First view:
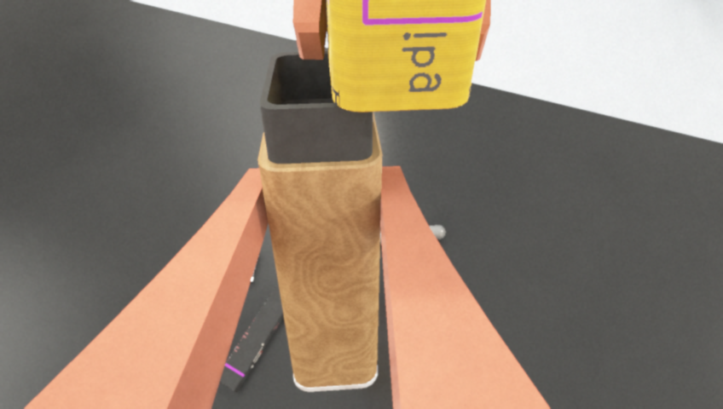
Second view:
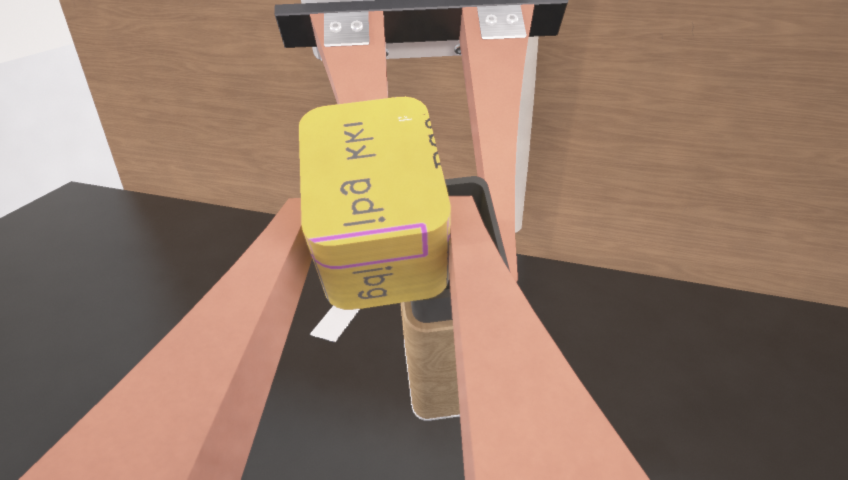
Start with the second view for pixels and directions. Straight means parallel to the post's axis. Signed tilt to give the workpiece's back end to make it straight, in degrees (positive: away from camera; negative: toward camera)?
-3°
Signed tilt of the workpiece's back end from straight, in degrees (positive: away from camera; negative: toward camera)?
+3°
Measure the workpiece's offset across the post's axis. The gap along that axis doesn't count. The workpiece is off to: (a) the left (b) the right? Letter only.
a
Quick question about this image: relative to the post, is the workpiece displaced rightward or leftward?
It's displaced leftward.
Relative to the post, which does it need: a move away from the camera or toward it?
away
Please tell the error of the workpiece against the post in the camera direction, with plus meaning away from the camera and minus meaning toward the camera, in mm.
-1 mm
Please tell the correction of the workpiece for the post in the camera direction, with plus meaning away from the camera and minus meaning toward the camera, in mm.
+1 mm
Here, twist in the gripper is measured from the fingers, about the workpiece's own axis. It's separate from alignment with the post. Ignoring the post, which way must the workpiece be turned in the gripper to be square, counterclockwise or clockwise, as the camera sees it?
It must be turned clockwise in the gripper.
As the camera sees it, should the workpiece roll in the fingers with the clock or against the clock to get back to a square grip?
with the clock
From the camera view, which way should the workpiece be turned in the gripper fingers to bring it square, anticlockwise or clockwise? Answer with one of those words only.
clockwise
